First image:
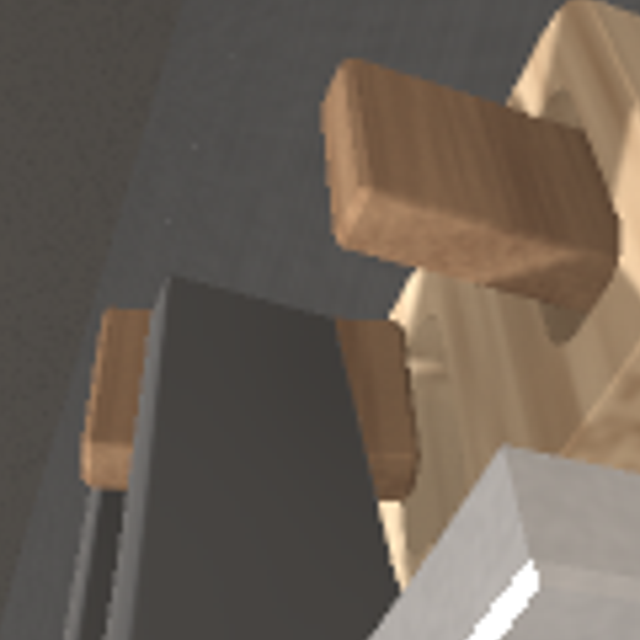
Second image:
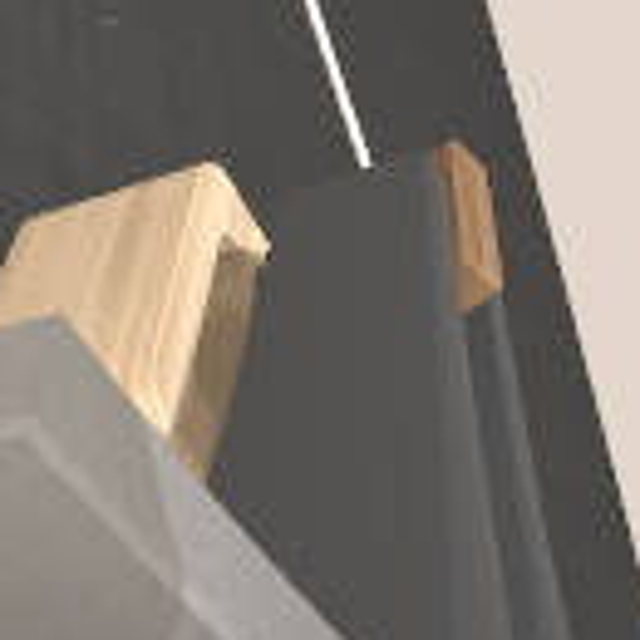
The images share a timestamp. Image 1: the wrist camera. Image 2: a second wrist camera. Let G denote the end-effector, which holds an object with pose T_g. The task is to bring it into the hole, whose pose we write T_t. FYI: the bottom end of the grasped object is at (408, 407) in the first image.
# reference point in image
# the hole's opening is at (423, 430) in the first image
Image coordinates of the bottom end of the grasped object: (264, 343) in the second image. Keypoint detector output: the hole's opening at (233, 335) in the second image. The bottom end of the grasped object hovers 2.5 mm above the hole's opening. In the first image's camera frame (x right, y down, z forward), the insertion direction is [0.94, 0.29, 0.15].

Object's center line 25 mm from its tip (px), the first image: (127, 395)
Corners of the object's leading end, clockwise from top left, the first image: (403, 327), (420, 456), (413, 493), (398, 363)
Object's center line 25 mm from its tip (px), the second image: (454, 224)
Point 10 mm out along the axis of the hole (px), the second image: (321, 311)
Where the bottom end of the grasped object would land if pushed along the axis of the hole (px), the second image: (243, 349)
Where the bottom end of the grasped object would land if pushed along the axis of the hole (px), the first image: (433, 413)
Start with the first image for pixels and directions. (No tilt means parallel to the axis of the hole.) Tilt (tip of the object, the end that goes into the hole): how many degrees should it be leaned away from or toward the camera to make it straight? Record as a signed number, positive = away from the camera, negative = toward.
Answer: 13°
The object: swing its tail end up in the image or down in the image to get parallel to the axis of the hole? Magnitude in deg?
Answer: Up, 12 deg
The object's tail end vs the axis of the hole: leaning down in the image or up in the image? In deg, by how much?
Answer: Down, 12 deg
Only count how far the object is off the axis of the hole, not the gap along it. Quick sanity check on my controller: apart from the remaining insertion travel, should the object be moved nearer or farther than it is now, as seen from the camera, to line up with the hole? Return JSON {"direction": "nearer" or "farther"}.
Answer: {"direction": "farther"}
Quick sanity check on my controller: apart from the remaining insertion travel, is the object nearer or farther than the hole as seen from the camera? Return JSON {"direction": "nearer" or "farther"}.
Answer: {"direction": "nearer"}
